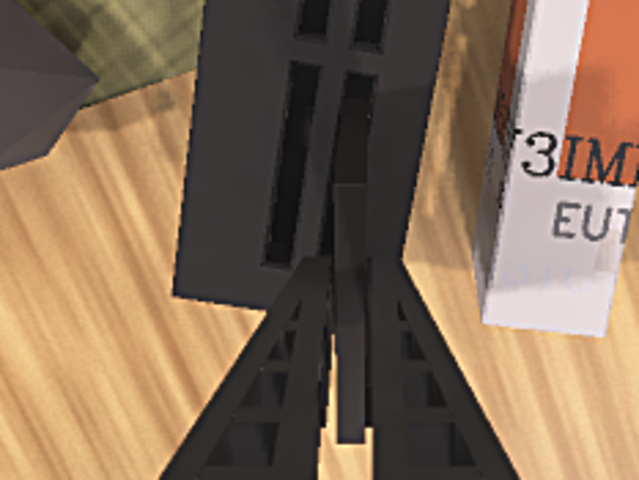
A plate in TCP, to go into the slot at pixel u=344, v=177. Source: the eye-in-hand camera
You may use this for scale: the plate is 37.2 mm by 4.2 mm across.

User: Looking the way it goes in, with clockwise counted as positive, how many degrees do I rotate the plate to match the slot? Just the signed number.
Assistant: +9

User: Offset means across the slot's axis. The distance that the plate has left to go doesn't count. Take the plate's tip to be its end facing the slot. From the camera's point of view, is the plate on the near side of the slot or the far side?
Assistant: The far side.

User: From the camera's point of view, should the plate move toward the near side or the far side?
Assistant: Toward the near side.

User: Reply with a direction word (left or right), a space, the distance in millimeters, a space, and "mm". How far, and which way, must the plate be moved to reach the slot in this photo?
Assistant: left 2.4 mm

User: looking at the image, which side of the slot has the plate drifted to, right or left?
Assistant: right

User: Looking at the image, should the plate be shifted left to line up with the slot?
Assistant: Yes

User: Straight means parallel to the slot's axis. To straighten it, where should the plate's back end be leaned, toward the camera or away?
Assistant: It should be leaned away from the camera.

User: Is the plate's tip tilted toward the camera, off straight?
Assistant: No.
